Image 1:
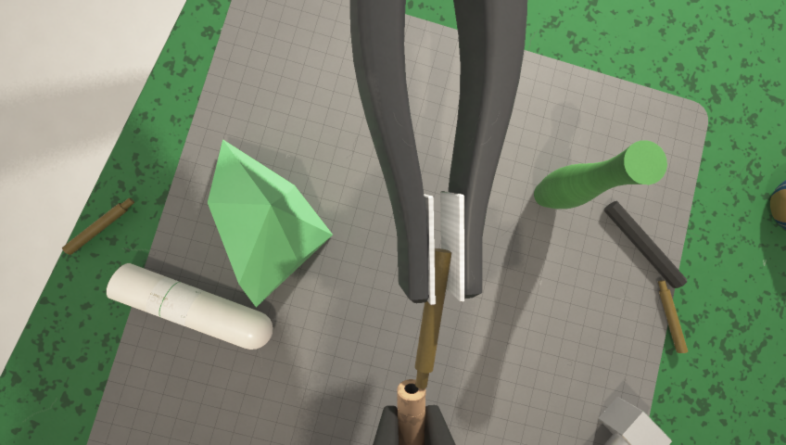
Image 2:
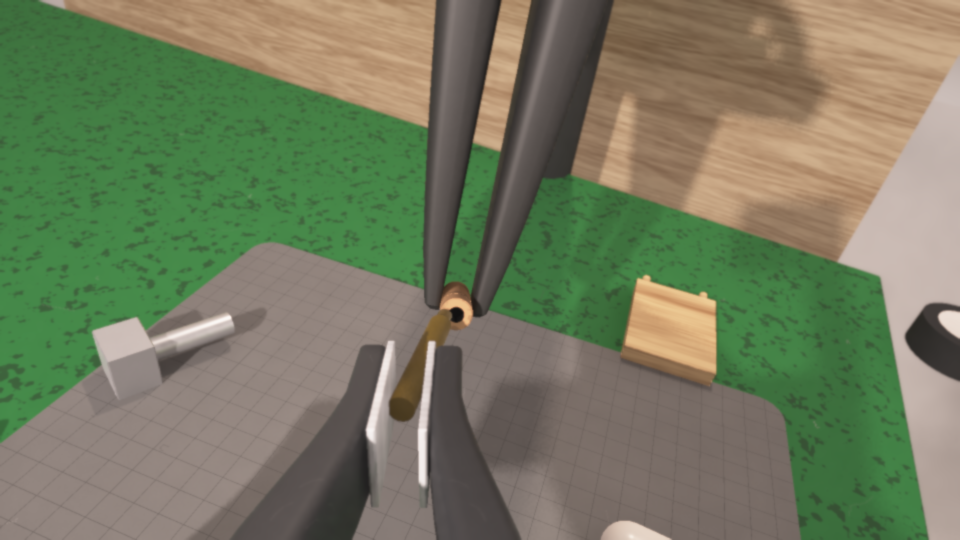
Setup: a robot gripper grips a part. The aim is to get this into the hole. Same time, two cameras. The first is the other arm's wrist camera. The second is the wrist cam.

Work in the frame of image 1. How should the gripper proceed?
Tilt the part's rear end 8° left and 15° to the near side, pivoting on its tip. Move the part 0.29 cm left and 0.07 cm to the near side. Then guide it straight in.
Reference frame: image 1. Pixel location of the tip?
(421, 385)
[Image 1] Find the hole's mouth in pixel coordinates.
(411, 388)
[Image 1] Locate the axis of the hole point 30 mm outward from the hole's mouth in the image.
(411, 304)
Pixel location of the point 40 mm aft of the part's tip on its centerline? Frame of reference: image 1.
(440, 259)
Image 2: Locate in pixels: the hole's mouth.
(456, 314)
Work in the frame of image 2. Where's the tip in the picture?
(444, 314)
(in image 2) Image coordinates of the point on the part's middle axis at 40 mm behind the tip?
(404, 401)
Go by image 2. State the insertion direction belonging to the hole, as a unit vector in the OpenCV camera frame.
[-0.05, -0.17, 0.98]
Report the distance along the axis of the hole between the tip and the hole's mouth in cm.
0.06 cm
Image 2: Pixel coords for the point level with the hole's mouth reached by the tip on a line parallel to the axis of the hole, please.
(444, 314)
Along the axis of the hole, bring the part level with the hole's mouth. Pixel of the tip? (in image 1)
(421, 387)
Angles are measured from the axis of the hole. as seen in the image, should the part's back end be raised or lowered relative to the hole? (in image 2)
it should be raised.
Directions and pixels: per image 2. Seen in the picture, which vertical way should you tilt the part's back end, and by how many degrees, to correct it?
Up, 12°
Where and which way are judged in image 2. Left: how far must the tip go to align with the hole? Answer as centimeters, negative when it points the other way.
-0.30
